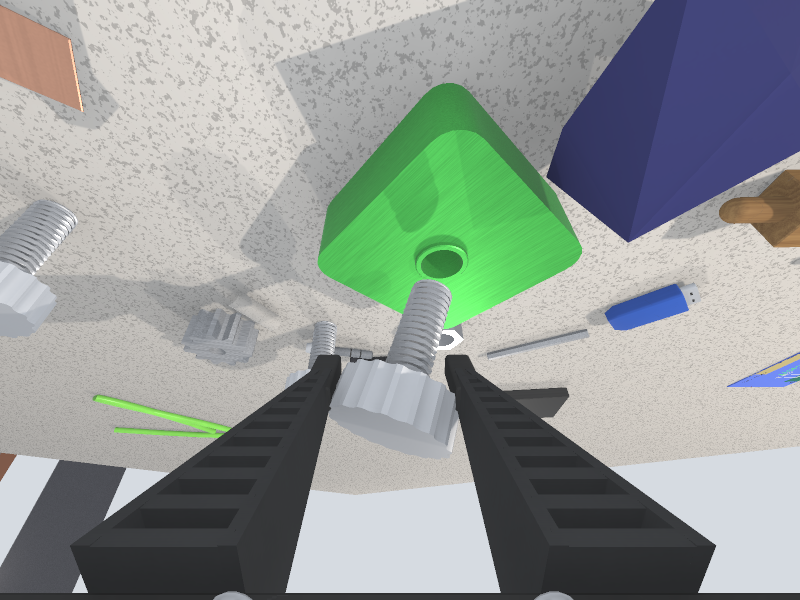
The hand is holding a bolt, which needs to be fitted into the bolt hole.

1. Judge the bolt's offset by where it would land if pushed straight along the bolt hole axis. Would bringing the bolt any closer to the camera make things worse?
No
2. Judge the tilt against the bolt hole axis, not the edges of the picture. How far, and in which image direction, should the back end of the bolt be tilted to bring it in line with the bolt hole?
18° to the right
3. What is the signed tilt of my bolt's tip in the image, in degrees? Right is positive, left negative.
18°
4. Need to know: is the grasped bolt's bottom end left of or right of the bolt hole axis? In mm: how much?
left, 4.7 mm
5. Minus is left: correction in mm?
4.7 mm
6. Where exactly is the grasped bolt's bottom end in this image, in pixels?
(432, 292)
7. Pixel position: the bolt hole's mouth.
(441, 264)
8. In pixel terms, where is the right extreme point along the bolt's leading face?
(450, 294)
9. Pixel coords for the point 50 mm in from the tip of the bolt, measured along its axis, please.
(391, 418)
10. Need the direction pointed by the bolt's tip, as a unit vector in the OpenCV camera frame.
[0.31, -0.77, 0.55]
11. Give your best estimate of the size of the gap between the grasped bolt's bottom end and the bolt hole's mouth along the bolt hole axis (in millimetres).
11.1 mm
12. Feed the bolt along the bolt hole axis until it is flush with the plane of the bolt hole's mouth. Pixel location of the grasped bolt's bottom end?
(430, 270)
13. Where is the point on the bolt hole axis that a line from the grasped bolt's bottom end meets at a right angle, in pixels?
(444, 286)
